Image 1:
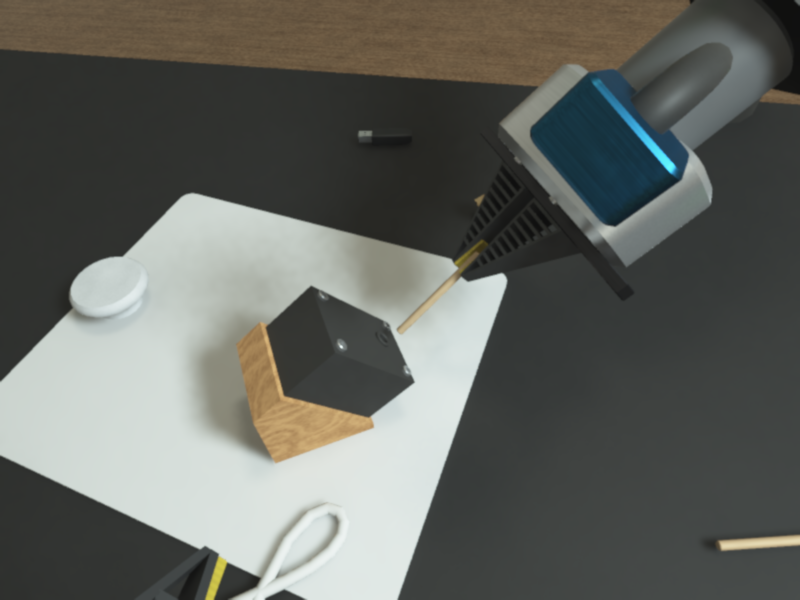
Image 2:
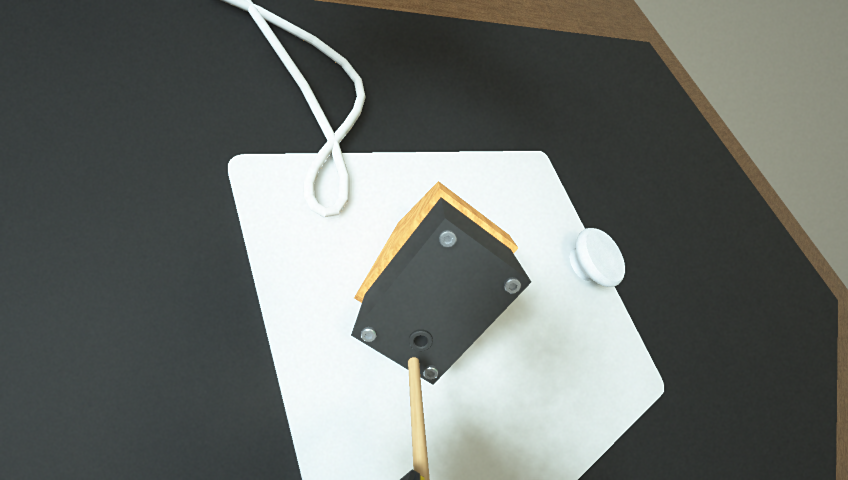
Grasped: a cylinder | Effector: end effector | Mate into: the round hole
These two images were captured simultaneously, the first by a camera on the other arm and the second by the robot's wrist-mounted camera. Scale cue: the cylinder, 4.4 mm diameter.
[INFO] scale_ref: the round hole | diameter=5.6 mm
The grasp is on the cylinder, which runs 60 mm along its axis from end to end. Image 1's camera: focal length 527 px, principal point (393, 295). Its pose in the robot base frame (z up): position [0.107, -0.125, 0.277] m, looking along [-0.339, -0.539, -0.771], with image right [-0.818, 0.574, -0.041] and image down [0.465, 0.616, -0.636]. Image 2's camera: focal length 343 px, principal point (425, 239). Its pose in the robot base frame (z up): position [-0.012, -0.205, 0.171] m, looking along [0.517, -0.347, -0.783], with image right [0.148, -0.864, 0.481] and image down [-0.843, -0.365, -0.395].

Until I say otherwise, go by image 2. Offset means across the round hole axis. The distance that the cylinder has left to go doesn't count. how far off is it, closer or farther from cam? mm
farther, 3.4 mm
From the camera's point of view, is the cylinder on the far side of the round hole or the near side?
The far side
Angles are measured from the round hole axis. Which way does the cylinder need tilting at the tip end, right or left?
Right
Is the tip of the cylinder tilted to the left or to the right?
The tip is tilted to the left.
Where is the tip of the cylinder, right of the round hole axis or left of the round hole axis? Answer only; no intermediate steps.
Left
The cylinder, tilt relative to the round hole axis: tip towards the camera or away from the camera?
Towards
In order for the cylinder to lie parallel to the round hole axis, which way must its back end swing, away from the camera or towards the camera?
Towards
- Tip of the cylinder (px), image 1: (399, 332)
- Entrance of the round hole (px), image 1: (383, 337)
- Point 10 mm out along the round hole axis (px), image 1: (397, 326)
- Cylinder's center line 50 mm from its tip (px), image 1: (465, 267)
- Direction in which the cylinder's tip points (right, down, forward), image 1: [-0.69, 0.69, 0.23]
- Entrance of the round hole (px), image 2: (420, 341)
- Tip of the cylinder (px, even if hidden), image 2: (413, 360)
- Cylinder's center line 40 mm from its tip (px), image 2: (420, 462)
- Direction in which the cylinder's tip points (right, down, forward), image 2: [-0.08, -0.41, 0.91]
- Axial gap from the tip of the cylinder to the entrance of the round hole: 7.6 mm
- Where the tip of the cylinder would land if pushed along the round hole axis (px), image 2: (414, 348)
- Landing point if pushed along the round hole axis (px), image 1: (388, 340)
